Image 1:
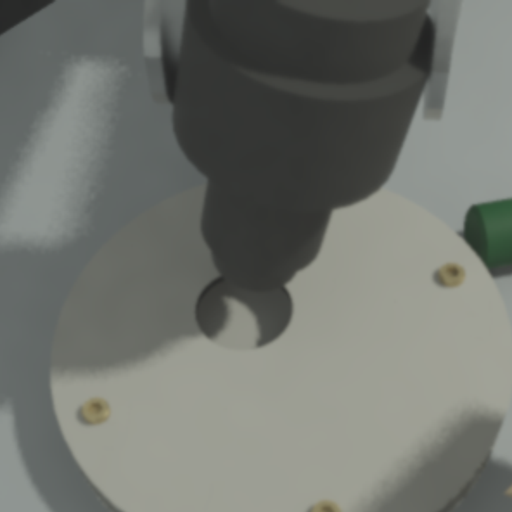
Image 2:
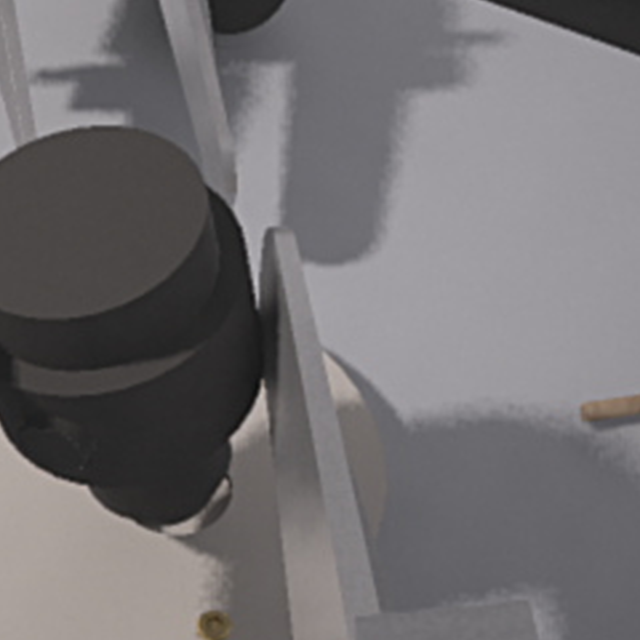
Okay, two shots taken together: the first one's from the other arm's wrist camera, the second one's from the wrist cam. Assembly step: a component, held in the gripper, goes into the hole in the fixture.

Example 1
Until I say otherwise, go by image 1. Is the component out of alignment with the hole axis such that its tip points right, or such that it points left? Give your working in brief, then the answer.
Tip at (254, 260)
50 mm back along its center line: (306, 48)
If it were straight, that would be at (237, 62)
The difference has a component of 70.4 px right
At about 6.2 px/mm, that's 70.4 / 6.2 = 11.4 mm
Its upper end leans asin(11.4 / 50) = 13° that way, so its tip points left
Answer: Left

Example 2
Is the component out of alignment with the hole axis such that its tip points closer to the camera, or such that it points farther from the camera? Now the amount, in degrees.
Closer, 4 deg

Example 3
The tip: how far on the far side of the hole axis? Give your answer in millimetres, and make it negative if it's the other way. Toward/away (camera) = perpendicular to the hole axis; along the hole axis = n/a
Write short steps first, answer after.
Image 1: tip at (254, 260), hole at (244, 309)
Image 2: tip at (165, 482), hole at (173, 487)
Let g be the gap along the axis, d the offset away from image 1's camera, and s the offset to the right in image 1
s ≈ 3.2 mm
In image 1 it looks 9.7 mm out along the axis: 0.59 g + 0.81 d - 0.01 s = 9.7
In image 2 it looks 0.9 mm out along the axis: 0.61 g - 0.75 d - 0.24 s = 0.9
Solving: g = 9.2 mm, d = 5.3 mm
Answer: 5.3

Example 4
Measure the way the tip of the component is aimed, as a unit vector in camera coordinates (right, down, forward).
[-0.16, 0.56, 0.81]

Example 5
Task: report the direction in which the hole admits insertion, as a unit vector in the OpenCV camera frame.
[0.06, 0.49, 0.87]

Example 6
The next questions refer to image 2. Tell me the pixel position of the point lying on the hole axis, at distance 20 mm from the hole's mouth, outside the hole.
(178, 414)

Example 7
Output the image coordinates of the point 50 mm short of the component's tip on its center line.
(103, 296)

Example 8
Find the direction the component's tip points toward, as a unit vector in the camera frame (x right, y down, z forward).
[0.18, 0.76, 0.62]

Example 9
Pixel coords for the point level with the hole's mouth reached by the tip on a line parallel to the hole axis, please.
(163, 514)

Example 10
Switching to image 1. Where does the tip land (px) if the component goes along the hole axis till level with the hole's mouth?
(256, 287)

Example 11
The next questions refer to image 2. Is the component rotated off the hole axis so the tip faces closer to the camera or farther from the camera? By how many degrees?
Farther, 8 deg

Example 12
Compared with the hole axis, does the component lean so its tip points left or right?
Right

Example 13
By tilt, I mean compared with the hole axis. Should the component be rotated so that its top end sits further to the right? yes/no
yes
